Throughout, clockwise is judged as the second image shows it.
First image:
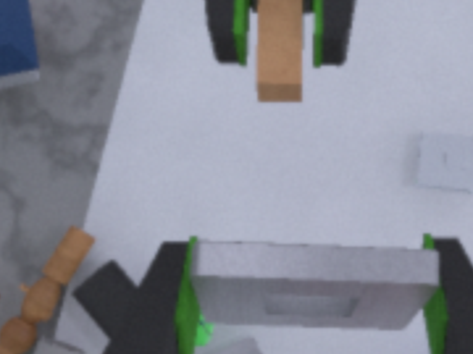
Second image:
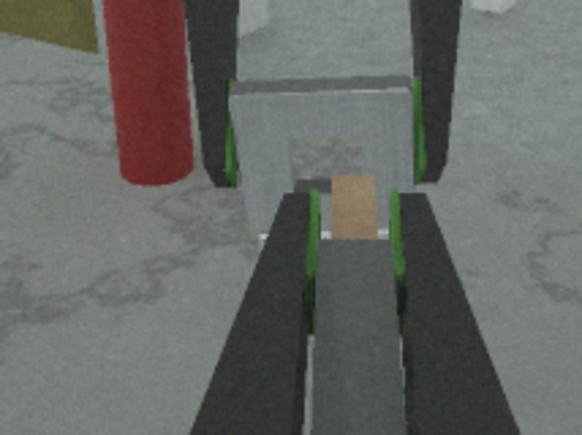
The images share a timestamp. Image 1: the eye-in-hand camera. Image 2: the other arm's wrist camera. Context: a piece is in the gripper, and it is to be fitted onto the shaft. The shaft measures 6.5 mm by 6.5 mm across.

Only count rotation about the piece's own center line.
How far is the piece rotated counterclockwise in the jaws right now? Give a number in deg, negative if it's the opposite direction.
3.0

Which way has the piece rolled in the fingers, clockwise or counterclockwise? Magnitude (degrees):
counterclockwise, 3.0°
